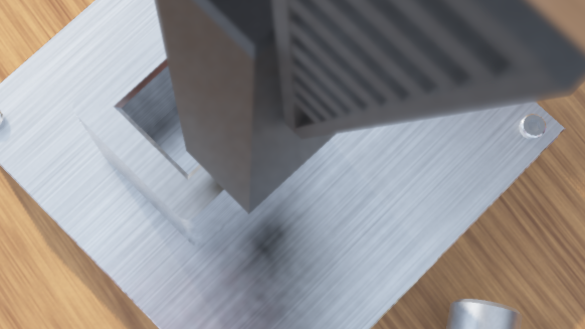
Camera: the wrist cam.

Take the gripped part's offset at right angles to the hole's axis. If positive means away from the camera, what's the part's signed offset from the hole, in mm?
-13.6 mm

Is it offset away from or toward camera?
Toward

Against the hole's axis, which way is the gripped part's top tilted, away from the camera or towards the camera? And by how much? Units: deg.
1° away

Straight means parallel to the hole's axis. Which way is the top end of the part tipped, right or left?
It's tipped right.

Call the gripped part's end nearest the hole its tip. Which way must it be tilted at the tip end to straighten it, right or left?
right
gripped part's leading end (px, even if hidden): (263, 141)
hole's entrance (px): (201, 95)
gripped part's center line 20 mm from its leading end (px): (267, 91)
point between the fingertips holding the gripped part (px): (272, 58)
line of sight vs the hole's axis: 23°
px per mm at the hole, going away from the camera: 5.1
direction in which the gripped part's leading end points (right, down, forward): [-0.04, 0.20, 0.98]
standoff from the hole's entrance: 9.4 mm
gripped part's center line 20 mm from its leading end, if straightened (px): (264, 95)
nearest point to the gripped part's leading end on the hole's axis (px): (197, 73)
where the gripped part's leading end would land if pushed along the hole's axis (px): (263, 159)
